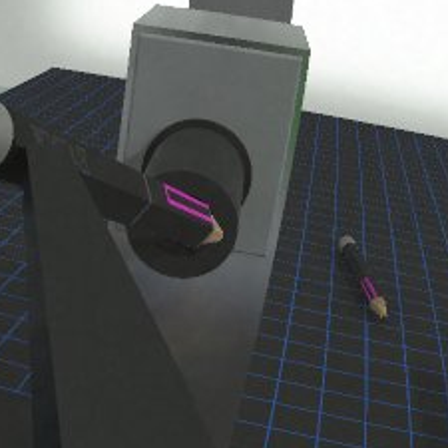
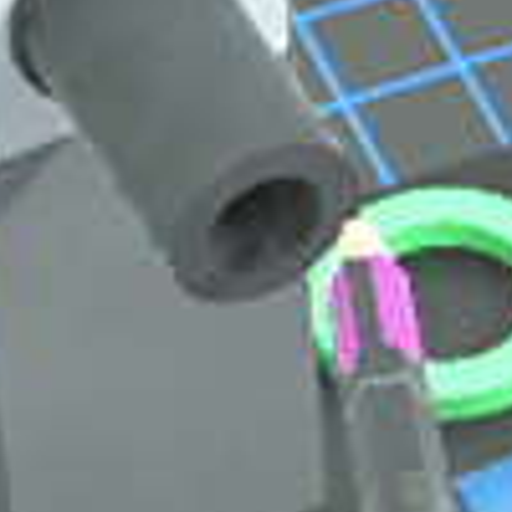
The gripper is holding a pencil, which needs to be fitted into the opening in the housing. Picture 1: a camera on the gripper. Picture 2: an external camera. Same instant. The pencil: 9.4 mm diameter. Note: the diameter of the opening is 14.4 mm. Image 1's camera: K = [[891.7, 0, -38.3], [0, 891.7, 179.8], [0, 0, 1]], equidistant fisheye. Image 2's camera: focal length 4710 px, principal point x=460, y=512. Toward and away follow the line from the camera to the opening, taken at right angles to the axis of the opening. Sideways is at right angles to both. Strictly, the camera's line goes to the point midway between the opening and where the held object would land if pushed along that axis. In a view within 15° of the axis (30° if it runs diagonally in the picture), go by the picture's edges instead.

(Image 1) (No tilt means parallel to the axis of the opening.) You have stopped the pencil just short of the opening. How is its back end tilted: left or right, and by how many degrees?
Left, 20.6°
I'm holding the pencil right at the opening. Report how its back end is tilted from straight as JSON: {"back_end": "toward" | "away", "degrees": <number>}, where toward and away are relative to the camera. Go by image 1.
{"back_end": "toward", "degrees": 23.9}
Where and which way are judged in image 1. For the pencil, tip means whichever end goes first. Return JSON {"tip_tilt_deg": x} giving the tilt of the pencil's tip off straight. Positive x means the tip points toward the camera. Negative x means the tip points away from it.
{"tip_tilt_deg": -23.9}
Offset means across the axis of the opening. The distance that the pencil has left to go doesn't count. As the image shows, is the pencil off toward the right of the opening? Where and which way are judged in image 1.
Yes
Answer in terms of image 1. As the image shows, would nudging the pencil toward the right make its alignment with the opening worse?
Yes
